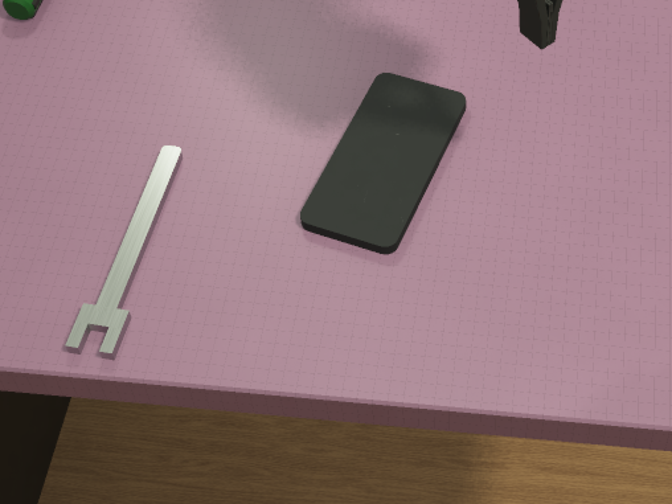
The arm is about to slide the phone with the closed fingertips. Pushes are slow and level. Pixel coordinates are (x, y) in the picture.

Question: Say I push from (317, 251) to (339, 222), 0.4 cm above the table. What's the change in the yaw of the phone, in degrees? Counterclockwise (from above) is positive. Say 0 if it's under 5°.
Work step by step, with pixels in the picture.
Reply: In the picture, it goes mostly up.
The center of mass is at (386, 159).
The push's line passes through the center of mass.
Pushing up, through the center of mass, slides it with almost no turn.
Answer: 0
